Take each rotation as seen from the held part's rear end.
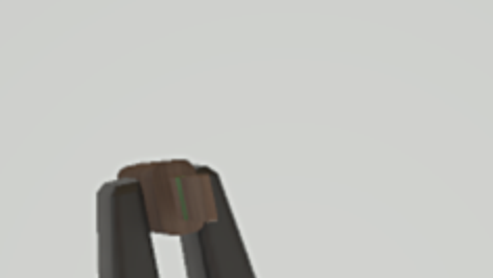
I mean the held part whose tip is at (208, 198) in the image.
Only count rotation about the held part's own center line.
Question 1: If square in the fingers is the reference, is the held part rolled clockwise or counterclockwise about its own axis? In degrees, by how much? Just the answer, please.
clockwise, 1°
